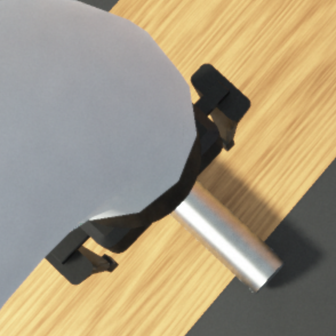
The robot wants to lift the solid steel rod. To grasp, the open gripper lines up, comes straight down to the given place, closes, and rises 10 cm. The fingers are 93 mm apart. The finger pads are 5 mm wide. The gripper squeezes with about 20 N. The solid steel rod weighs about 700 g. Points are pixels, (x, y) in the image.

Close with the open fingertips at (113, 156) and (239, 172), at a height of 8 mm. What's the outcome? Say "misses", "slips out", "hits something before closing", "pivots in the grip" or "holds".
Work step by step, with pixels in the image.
Way in: clear.
The fingers overlap it by 21 mm from their tips.
They meet a corner or a slope.
That's too steep for friction to hold.
Answer: slips out
